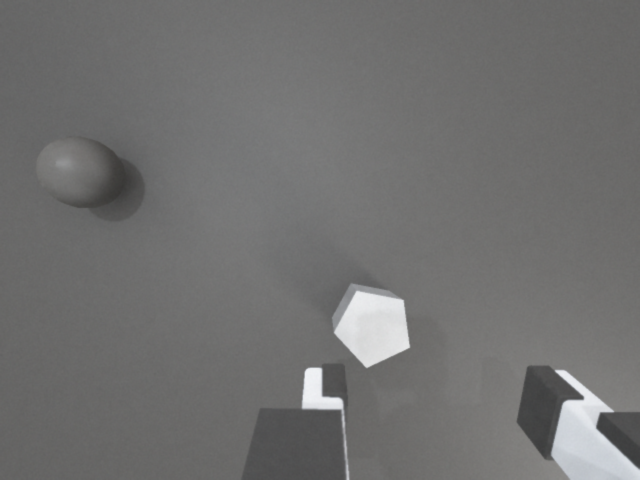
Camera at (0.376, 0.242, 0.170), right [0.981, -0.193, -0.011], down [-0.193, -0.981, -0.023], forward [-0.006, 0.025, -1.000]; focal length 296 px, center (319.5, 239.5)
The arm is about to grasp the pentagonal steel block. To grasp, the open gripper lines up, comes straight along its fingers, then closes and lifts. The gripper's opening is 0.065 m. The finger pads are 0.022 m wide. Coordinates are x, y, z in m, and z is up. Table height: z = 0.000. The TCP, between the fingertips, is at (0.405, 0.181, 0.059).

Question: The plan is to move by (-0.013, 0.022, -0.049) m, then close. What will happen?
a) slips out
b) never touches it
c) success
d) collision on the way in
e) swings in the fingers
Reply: c

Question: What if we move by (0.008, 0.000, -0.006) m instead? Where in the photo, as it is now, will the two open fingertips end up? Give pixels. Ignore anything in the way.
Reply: (362, 381) and (530, 382)
